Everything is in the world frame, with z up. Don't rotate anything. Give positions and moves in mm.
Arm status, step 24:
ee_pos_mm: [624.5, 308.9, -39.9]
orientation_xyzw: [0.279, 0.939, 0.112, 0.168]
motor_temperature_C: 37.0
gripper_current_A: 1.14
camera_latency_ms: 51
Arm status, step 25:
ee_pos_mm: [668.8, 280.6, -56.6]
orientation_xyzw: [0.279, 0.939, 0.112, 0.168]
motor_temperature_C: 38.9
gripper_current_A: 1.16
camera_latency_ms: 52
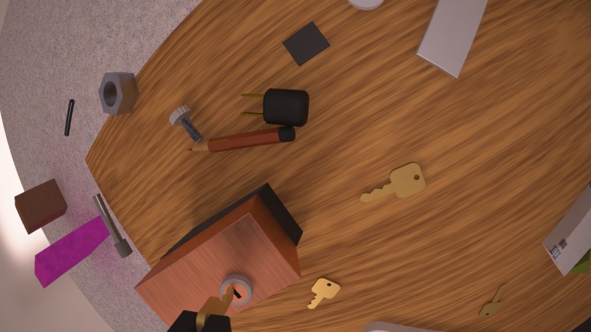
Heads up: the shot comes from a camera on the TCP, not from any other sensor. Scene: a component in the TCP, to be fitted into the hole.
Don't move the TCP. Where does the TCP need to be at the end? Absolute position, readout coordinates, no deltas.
[668.8, 280.6, -56.6]
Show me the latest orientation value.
[0.279, 0.939, 0.112, 0.168]
